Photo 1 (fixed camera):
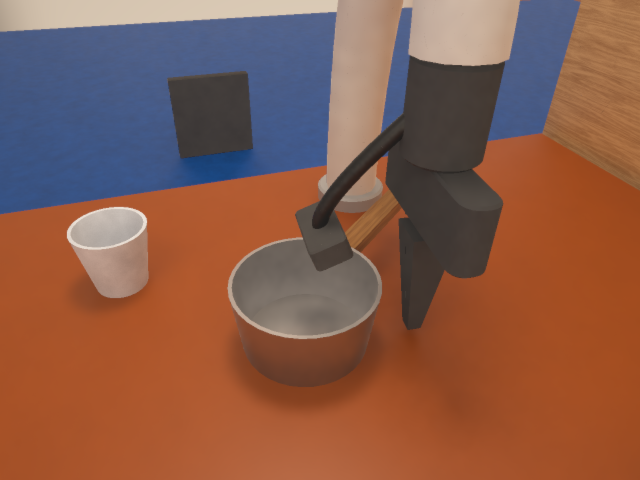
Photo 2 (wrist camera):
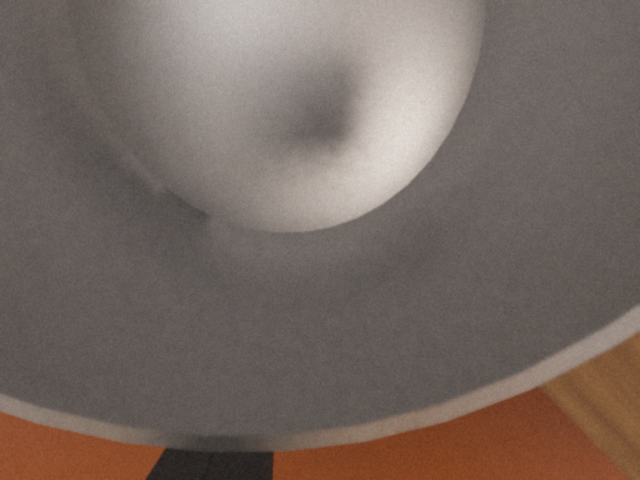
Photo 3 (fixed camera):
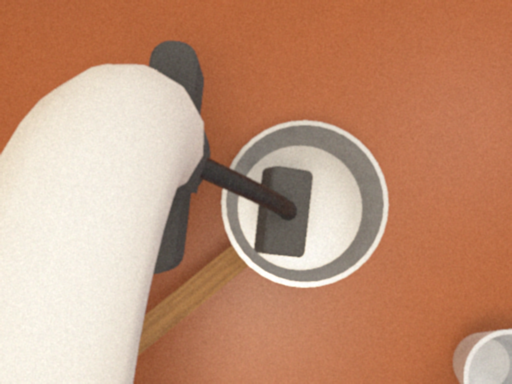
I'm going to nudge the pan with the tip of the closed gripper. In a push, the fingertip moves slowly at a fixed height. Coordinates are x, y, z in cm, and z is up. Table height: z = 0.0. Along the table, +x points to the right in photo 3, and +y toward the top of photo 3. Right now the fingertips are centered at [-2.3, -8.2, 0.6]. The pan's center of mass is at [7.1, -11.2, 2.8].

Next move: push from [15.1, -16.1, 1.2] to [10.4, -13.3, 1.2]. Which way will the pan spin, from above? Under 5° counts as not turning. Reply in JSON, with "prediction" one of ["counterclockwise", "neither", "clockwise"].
{"prediction": "neither"}
